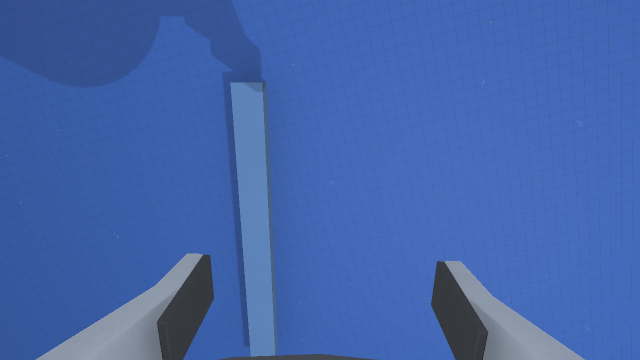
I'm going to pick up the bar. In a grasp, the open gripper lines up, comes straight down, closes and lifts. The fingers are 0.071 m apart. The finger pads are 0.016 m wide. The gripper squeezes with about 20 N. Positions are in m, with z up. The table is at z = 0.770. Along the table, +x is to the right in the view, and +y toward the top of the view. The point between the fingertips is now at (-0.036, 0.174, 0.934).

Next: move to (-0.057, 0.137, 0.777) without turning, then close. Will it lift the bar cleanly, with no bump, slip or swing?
No

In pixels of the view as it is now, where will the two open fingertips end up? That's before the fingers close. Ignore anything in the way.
(255, 204) and (344, 206)
